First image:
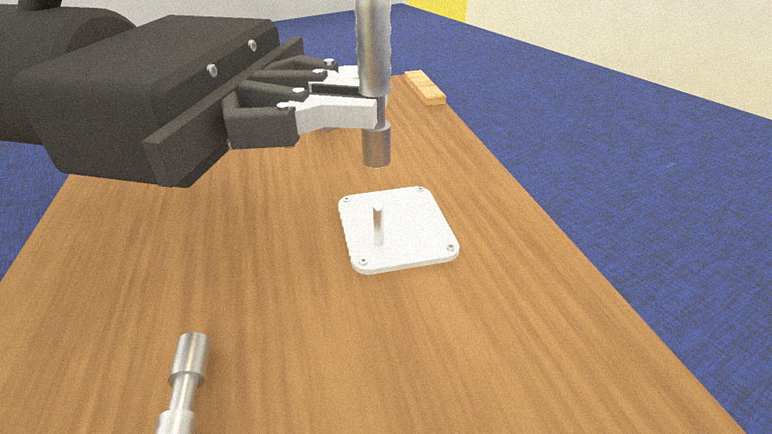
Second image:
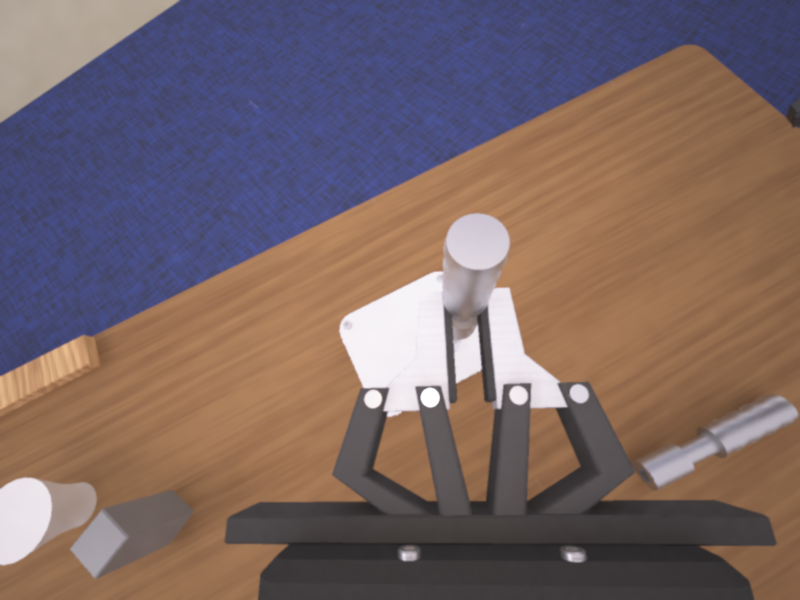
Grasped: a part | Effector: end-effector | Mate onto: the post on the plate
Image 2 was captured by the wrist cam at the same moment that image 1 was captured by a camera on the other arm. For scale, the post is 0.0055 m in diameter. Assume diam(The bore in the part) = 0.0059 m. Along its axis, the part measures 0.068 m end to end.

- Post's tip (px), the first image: (378, 206)
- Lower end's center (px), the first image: (376, 161)
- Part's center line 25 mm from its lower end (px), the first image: (375, 108)
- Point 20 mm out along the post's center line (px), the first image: (377, 171)
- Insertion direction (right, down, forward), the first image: [0.01, 0.80, 0.60]
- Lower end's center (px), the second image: (458, 323)
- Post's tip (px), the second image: (455, 337)
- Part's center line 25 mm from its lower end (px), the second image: (463, 303)
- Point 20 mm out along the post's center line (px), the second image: (457, 326)
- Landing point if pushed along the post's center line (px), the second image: (455, 337)
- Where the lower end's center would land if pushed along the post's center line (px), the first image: (378, 206)
